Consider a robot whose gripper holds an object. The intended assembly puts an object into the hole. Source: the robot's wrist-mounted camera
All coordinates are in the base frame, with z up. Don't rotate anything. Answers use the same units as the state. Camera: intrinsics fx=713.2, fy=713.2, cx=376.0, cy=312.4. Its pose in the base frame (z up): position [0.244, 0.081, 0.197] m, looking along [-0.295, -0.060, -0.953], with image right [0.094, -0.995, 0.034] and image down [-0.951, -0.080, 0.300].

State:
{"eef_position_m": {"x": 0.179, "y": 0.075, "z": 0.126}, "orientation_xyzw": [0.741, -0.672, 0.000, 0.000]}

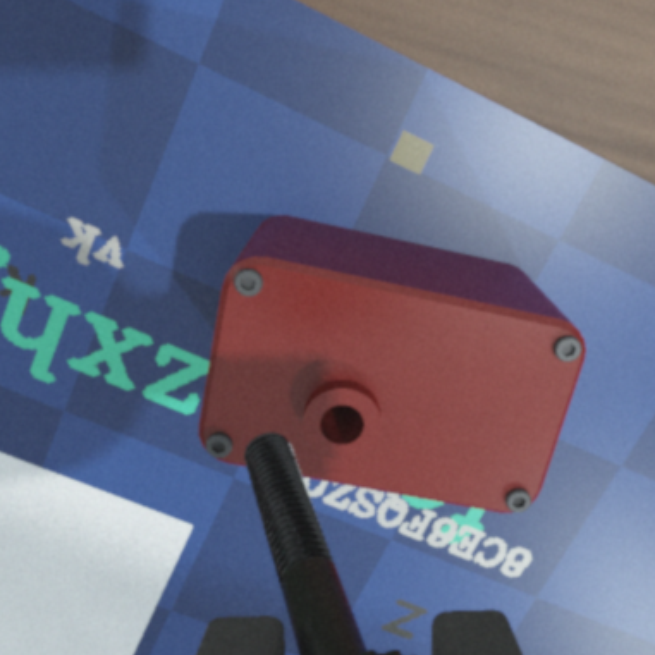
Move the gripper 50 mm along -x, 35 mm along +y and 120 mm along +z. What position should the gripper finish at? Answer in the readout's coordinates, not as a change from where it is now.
{"x": 0.129, "y": 0.110, "z": 0.246}
